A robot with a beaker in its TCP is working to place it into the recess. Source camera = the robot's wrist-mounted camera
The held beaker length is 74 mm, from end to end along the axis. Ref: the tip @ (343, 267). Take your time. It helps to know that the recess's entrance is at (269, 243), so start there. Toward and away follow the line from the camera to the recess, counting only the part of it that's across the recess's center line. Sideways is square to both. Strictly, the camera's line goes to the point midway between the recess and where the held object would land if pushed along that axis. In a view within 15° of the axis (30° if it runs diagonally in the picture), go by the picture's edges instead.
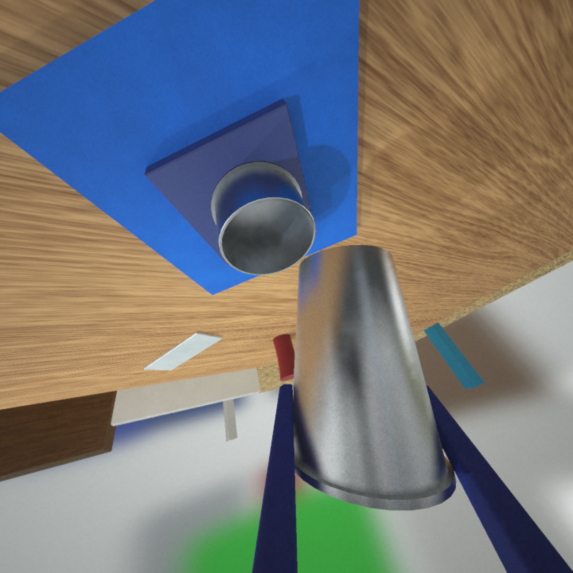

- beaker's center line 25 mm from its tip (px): (348, 319)
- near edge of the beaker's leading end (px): (338, 246)
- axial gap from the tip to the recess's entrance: 27.9 mm
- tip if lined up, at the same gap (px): (283, 284)
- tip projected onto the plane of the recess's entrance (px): (322, 230)
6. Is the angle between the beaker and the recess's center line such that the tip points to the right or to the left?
right
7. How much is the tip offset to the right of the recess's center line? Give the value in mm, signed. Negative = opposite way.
28.8
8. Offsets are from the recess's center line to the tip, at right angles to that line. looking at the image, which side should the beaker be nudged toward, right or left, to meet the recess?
left
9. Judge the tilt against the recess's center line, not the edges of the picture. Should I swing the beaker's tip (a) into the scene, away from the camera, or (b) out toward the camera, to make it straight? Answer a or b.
a
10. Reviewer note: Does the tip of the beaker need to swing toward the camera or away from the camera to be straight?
The tip needs to swing 11.7° away from the camera.
